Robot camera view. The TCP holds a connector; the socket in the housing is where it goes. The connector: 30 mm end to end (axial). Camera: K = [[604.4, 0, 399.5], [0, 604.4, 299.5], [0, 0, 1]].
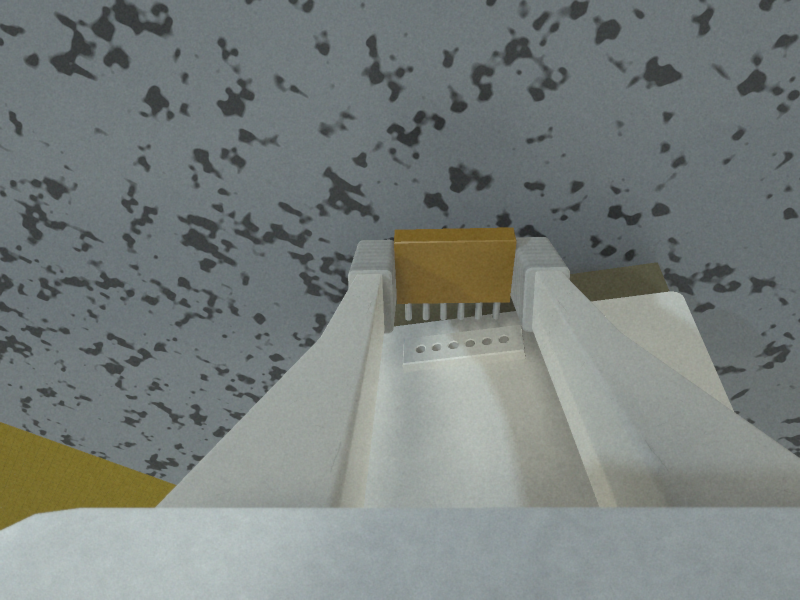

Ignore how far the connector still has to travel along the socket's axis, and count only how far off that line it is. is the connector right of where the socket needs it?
no

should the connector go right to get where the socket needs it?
yes

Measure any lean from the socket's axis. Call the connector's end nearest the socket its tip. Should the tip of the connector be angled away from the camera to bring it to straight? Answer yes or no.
no

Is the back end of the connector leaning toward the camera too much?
Yes

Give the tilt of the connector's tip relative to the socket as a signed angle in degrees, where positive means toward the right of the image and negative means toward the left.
-11°

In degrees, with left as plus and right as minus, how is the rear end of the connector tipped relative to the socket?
-11°

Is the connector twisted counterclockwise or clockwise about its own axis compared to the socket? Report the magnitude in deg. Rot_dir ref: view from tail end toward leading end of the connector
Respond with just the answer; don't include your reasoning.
2 degrees counterclockwise

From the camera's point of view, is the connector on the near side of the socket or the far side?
The far side.
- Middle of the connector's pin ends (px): [452, 317]
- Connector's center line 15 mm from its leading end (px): [453, 278]
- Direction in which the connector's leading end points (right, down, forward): [0.04, 0.75, 0.66]
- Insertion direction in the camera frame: [0.23, 0.74, 0.64]
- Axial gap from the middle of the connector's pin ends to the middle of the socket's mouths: 10.3 mm
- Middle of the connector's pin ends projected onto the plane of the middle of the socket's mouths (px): [457, 341]
